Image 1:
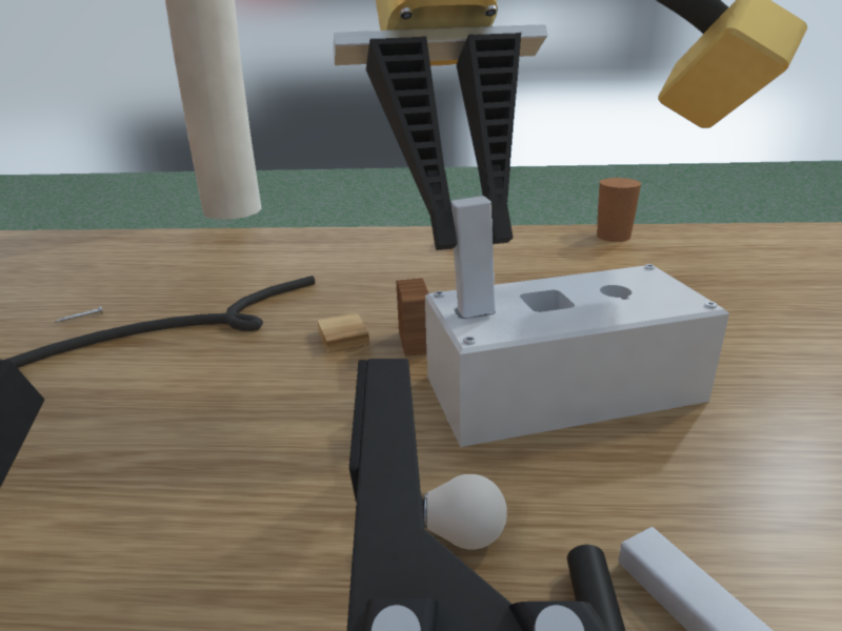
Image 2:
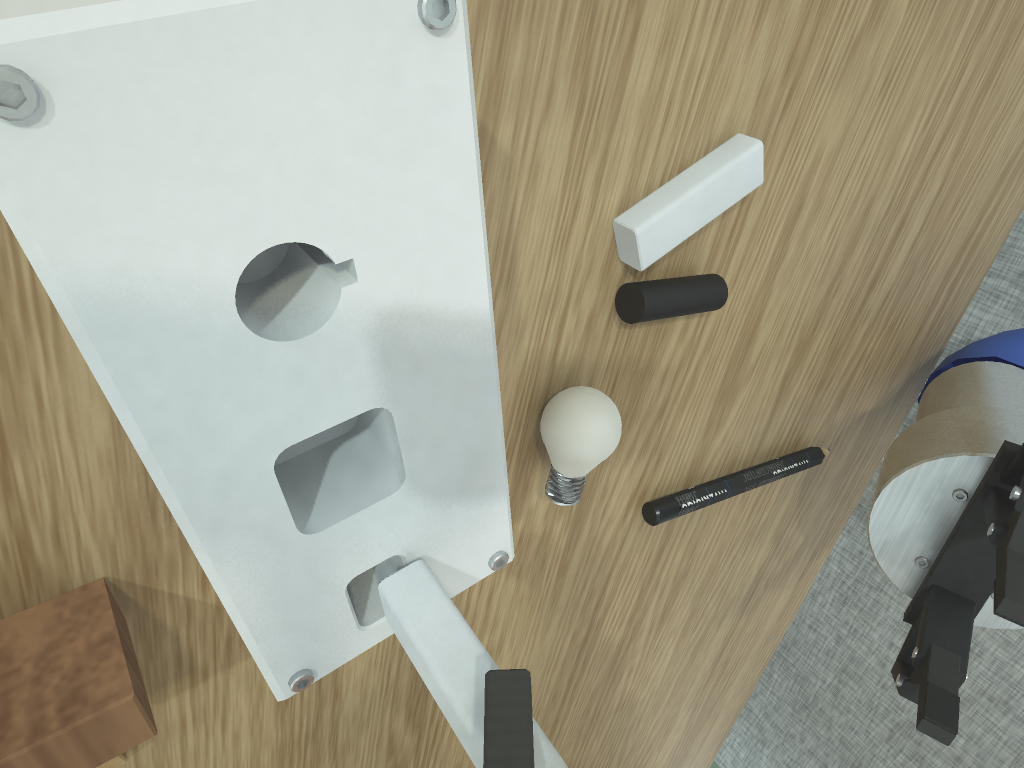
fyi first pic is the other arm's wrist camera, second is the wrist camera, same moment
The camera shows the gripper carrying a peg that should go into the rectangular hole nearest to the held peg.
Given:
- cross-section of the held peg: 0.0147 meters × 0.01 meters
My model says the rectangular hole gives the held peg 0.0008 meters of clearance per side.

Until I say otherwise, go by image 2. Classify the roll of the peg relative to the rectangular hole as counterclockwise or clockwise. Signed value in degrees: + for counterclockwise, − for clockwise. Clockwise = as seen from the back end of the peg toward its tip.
0

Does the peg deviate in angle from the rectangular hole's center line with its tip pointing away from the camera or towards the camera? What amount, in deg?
towards, 3°

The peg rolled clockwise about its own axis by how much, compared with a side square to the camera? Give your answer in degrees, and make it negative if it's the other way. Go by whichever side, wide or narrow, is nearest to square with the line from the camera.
11

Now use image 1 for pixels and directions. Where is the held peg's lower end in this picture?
[476, 310]

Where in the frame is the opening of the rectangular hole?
[473, 310]

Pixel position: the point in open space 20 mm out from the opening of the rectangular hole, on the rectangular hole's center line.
[474, 268]

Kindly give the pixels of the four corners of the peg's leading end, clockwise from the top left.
[458, 309], [488, 303], [495, 312], [464, 318]

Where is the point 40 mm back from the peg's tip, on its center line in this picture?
[471, 222]

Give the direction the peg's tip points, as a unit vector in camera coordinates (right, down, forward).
[0.09, 0.88, 0.46]

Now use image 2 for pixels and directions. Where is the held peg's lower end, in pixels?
[404, 589]

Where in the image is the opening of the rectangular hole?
[381, 593]

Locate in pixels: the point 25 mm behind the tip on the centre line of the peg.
[472, 694]

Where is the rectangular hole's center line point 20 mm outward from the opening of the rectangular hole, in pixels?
[432, 672]

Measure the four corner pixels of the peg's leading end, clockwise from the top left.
[378, 582], [420, 557], [427, 596], [387, 619]

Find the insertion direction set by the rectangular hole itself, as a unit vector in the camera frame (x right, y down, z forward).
[-0.57, -0.50, 0.65]

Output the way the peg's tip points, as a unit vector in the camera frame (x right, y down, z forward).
[-0.57, -0.54, 0.62]

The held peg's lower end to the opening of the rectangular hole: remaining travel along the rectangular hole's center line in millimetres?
2 mm

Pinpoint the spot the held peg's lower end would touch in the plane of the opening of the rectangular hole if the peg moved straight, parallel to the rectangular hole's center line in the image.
[400, 583]

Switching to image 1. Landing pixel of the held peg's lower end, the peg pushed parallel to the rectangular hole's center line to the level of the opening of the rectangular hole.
[476, 314]
